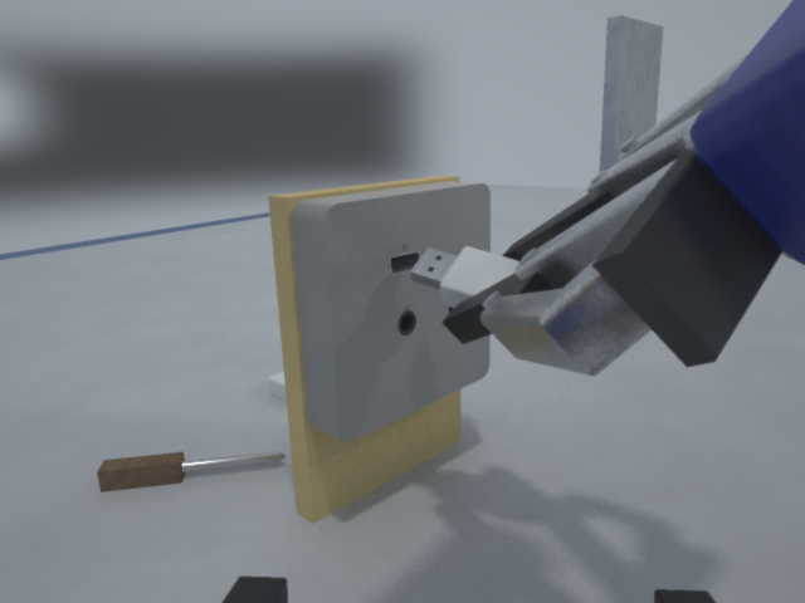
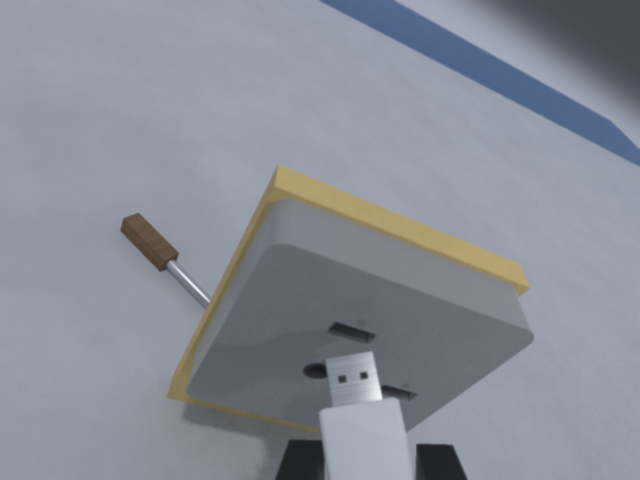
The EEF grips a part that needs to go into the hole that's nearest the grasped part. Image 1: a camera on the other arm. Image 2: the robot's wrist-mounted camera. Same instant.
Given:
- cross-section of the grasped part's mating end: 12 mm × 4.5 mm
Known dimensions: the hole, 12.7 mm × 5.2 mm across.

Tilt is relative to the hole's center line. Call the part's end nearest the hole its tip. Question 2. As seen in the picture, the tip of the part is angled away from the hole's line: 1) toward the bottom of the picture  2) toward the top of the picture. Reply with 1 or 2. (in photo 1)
2
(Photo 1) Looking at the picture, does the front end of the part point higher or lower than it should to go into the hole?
higher
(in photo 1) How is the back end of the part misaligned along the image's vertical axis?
Tilted down
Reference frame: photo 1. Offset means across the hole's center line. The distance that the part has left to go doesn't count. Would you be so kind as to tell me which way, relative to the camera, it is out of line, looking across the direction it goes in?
Toward the camera
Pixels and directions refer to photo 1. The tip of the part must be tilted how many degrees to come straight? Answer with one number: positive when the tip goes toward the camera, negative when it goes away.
-19.3°
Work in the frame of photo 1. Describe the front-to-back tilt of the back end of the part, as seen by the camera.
Leaning away from the camera
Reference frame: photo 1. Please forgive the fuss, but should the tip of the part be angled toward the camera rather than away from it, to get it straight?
No
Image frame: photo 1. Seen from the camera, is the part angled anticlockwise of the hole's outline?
Yes
